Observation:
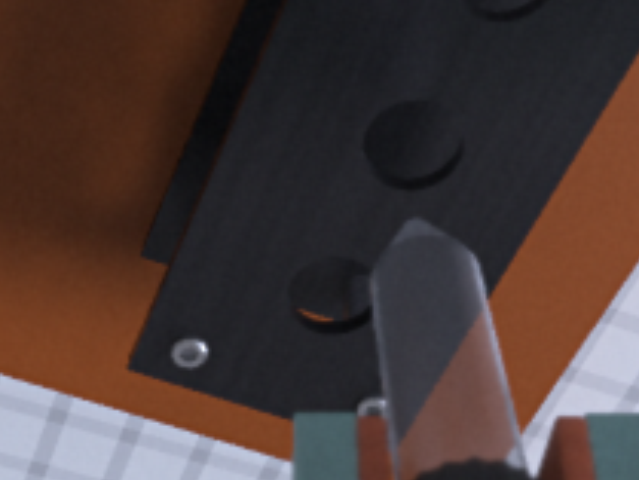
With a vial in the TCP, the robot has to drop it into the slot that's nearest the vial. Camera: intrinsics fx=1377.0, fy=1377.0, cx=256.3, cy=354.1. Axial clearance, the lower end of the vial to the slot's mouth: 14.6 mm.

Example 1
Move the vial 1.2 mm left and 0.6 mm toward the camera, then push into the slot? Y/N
No. That move goes the wrong way. Move the vial 1.2 mm right and 0.6 mm toward the camera. Then push it straight in.

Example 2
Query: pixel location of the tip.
(415, 229)

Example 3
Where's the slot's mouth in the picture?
(413, 146)

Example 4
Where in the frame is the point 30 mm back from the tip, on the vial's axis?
(453, 438)

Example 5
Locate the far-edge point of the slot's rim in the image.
(421, 189)

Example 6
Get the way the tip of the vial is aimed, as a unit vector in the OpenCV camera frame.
[0.00, -0.60, 0.80]

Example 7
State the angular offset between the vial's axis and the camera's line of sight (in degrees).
32°
